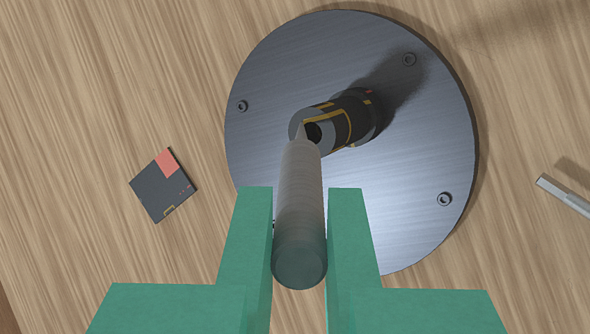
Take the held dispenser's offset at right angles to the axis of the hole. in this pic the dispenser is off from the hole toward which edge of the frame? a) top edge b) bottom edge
a

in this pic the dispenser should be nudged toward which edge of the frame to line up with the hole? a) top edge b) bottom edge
b

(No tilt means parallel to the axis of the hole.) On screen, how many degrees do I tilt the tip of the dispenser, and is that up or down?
17°, down

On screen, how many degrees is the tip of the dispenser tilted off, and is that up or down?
17°, up

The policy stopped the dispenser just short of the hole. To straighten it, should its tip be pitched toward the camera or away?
Its tip should be pitched toward the camera.

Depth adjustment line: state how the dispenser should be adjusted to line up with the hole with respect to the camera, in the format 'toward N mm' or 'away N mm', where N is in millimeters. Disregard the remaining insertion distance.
toward 2 mm

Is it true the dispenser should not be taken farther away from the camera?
Yes
